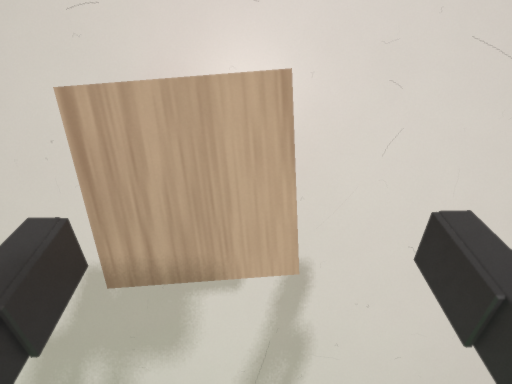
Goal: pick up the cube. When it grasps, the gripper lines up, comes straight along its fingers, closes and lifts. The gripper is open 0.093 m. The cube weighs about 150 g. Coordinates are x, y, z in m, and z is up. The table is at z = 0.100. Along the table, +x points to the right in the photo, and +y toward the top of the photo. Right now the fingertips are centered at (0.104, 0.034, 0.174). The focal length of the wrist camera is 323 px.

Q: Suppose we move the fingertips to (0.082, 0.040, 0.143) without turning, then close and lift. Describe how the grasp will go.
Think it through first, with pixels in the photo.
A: Open fingertips: (58, 185) and (319, 181)
Their height above the table: 0.043 m
Way in: clear.
The fingers overlap it by 0.023 m from their tips.
Width at the pads: 0.063 m
Once gripped, the pads press on it head-on.
Weight: about 150 g
Center of mass: (203, 164)
The pads can hold that.
Answer: It's held firmly, and lifts cleanly.

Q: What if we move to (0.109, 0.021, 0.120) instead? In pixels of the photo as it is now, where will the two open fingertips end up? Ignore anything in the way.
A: (155, 210) and (364, 206)

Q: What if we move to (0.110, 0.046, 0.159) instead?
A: (115, 182) and (419, 178)

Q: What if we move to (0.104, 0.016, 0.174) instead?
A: (90, 295) and (411, 289)
